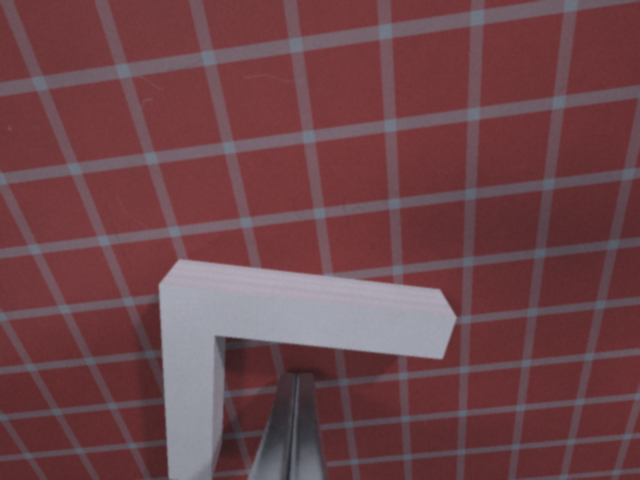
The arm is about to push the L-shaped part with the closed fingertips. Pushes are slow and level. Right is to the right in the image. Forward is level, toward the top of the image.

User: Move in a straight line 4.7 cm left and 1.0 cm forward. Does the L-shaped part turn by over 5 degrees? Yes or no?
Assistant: Yes

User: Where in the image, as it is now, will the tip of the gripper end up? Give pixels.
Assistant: (167, 361)

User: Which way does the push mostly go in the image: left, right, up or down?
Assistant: left

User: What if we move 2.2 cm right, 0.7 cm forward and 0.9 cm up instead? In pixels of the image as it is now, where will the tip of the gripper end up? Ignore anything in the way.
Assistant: (358, 385)
